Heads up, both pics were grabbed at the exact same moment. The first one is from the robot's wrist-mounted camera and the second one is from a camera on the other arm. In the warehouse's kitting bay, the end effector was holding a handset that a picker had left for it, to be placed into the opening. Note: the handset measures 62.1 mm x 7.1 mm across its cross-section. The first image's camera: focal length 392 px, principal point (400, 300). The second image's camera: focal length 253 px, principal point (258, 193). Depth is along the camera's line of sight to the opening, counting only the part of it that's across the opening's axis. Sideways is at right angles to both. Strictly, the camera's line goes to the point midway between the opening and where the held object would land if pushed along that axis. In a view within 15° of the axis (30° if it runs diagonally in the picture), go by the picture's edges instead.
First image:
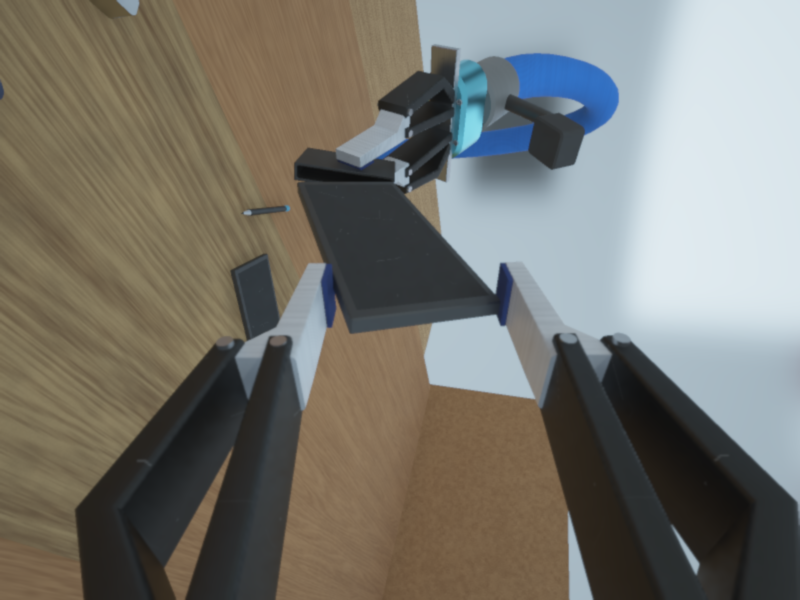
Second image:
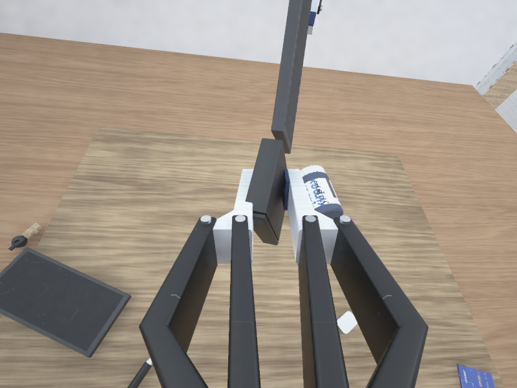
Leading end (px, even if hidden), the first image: (347, 187)
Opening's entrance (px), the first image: (344, 179)
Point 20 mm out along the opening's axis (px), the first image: (340, 188)
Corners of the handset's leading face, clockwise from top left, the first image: (298, 182), (392, 182), (391, 191), (298, 191)
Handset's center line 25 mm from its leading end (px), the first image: (357, 202)
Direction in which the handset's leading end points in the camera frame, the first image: [-0.33, -0.57, 0.75]
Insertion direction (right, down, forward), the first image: [-0.01, -0.55, 0.84]
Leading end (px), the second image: (282, 144)
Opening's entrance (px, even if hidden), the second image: (278, 167)
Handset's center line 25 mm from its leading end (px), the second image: (287, 108)
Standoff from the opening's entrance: 15.3 mm
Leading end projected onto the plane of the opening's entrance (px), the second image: (277, 164)
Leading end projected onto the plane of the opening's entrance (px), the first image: (349, 180)
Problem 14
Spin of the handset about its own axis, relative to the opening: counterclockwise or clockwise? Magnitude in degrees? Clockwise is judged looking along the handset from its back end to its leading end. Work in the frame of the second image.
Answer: 3 degrees counterclockwise
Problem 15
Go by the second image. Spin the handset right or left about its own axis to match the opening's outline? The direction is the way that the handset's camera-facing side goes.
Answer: Left
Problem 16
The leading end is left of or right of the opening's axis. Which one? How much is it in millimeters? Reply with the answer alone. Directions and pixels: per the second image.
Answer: 0.8 mm left
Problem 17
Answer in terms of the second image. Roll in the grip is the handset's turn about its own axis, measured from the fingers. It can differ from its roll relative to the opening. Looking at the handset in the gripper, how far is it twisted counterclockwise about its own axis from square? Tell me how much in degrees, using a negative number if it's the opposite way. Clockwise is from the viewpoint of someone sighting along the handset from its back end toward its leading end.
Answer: -8
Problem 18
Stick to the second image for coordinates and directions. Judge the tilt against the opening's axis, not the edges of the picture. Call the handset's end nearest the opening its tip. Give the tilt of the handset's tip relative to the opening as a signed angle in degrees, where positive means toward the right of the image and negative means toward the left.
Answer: +5°
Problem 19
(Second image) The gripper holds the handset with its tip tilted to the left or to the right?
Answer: The tip is tilted to the right.
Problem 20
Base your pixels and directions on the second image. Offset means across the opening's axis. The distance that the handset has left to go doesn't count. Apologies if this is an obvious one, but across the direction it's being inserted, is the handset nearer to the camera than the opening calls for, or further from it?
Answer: nearer
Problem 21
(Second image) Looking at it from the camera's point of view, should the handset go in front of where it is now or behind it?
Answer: behind
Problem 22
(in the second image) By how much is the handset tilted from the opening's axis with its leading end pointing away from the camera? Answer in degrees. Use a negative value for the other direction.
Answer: 19
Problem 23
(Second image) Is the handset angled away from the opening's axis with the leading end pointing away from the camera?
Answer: Yes
